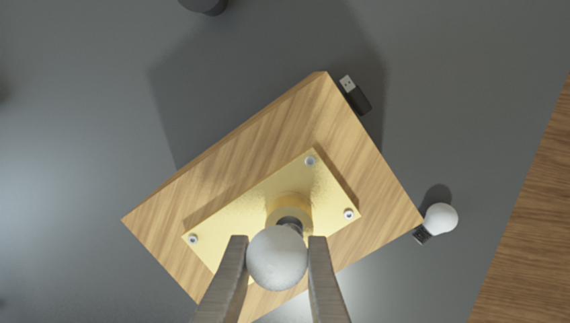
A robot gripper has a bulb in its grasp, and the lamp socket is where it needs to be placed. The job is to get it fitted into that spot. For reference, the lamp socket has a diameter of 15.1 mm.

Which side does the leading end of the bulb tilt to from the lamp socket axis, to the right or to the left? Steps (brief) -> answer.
Leading end at (290, 236)
30 mm back along its center line: (277, 257)
If it were straight, that would be at (290, 274)
The difference has a component of 13.0 px to the left
At about 2.47 px/mm, that's 13.0 / 2.47 = 5.3 mm
Its tail end leans asin(5.3 / 30) = 10° that way, so its leading end points to the right
Answer: right
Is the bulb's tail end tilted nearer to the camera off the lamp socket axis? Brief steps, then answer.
Leading end at (290, 236)
30 mm back along its center line: (277, 257)
If it were straight, that would be at (290, 274)
The difference has a component of 14.7 px nearer to the camera
At about 2.15 px/mm, that's 14.7 / 2.15 = 6.8 mm
Its tail end leans asin(6.8 / 30) = 13° that way, so its leading end points further from the camera
Answer: yes
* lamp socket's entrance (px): (289, 228)
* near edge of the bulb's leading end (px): (291, 223)
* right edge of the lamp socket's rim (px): (303, 229)
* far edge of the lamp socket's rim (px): (288, 241)
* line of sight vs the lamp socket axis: 28°
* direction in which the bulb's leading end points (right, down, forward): [0.20, -0.03, 0.98]
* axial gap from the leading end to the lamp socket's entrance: 8.3 mm
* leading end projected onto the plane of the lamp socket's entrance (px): (290, 228)
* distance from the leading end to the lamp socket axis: 0.8 mm
